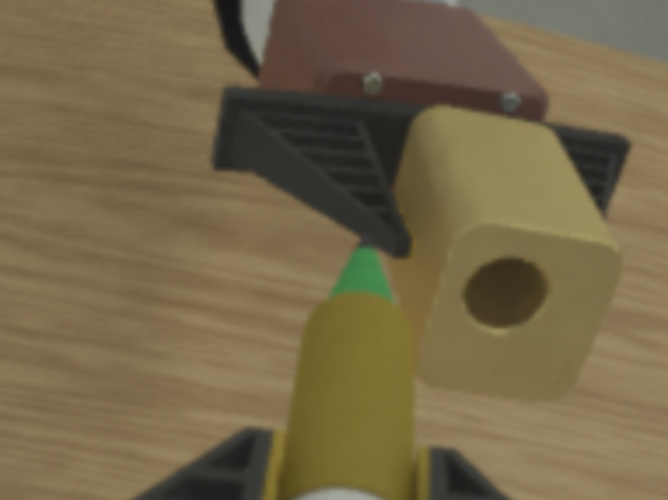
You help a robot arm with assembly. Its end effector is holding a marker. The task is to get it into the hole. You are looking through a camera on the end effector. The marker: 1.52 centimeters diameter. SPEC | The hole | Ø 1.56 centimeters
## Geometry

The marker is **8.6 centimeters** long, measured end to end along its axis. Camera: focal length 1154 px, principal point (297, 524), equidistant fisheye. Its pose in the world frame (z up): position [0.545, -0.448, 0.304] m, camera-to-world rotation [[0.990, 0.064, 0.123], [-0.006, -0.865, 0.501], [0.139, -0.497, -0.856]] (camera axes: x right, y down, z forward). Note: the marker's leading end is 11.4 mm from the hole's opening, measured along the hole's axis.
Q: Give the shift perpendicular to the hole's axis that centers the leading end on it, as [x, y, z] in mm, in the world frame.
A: [30.0, -3.4, -15.2]
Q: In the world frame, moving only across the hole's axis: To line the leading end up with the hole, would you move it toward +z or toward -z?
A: -z
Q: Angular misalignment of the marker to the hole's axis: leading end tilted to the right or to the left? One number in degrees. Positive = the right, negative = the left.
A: 6.1
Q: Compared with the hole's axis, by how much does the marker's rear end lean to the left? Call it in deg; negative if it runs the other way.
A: 6.1
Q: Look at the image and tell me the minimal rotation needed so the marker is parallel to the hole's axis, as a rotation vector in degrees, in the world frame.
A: [5, 3, 9]
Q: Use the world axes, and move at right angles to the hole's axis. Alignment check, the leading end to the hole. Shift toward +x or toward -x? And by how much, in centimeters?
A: +x, 3.00 cm
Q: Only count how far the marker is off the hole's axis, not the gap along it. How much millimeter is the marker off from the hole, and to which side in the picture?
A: 19.9 mm to the left
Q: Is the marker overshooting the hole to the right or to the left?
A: left
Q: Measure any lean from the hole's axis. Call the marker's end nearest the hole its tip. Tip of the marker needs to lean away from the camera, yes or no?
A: No
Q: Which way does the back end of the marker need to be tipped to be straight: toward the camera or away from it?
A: The back end needs to be tipped away from the camera.
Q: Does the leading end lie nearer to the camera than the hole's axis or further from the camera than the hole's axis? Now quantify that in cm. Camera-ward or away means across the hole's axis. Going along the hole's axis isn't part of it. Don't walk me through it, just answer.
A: nearer, 2.73 cm
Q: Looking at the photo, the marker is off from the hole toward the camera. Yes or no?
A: Yes
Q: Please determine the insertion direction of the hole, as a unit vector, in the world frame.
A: [-0.03, 0.96, -0.27]
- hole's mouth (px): (506, 295)
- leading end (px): (366, 238)
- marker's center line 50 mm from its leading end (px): (352, 403)
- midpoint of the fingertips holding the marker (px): (349, 452)
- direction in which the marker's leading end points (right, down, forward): [0.08, -0.62, 0.78]
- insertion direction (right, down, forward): [-0.07, -0.70, 0.71]
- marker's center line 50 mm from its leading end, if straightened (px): (411, 440)
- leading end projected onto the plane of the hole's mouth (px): (358, 204)
